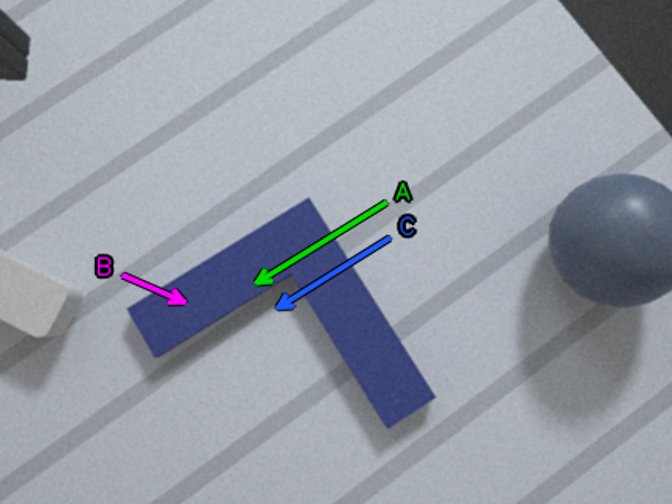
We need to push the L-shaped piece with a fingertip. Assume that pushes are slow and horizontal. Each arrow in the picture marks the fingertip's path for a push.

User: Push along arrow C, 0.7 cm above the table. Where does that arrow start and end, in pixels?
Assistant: From (388, 238) to (278, 307)

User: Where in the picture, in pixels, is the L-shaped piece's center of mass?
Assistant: (291, 302)

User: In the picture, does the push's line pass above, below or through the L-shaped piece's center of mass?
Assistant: Through it

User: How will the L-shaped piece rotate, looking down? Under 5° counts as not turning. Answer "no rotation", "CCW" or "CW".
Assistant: no rotation
